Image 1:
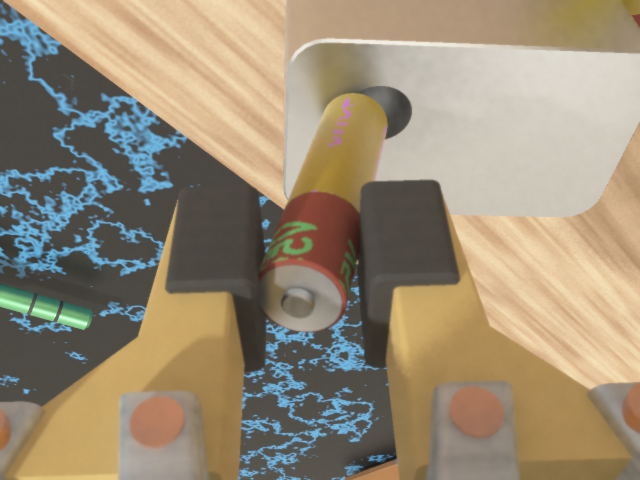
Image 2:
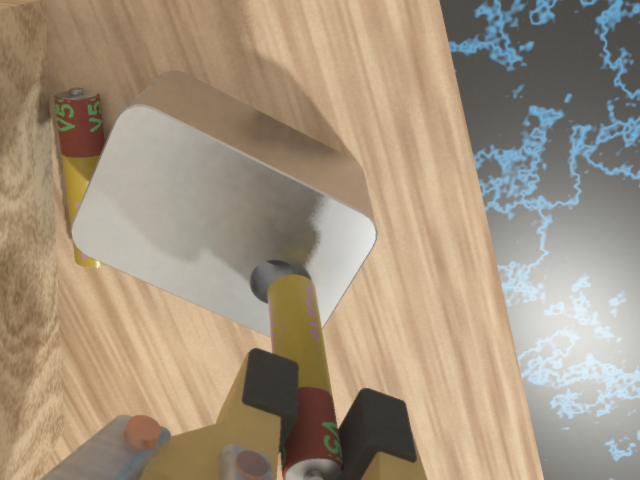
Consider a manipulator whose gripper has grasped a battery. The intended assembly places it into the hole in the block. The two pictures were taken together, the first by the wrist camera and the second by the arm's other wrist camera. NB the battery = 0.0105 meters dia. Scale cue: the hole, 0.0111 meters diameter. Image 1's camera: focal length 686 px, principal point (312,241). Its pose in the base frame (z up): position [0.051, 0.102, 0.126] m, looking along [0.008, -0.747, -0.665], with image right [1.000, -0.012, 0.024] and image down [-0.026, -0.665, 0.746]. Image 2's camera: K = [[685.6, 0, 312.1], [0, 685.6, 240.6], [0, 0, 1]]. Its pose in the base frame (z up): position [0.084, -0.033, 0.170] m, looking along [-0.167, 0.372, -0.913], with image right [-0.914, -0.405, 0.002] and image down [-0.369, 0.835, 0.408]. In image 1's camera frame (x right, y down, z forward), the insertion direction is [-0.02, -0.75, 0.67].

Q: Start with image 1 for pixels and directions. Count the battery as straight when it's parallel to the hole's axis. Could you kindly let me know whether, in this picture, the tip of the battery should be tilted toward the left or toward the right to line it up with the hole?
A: The tip should be tilted toward the left.
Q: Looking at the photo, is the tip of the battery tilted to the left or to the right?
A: To the right.
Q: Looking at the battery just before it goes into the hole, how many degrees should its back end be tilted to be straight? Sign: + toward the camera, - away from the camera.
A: -14°
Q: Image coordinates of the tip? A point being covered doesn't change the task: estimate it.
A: (355,122)
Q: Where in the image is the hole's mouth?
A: (377,114)
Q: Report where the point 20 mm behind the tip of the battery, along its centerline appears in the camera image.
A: (334,186)
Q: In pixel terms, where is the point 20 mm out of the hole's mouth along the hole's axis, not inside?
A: (390,202)
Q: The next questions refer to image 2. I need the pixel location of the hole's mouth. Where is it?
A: (275,282)
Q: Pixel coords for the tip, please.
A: (291,291)
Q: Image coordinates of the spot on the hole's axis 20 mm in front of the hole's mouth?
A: (270,331)
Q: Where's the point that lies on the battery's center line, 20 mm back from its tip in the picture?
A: (300,363)
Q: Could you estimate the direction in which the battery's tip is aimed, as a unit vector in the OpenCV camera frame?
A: [-0.11, -0.64, 0.76]
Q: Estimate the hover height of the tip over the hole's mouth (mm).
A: 1.6 mm
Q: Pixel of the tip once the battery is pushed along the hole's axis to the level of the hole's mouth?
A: (291,287)
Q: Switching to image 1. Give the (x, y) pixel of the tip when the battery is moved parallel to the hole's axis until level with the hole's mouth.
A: (354,116)
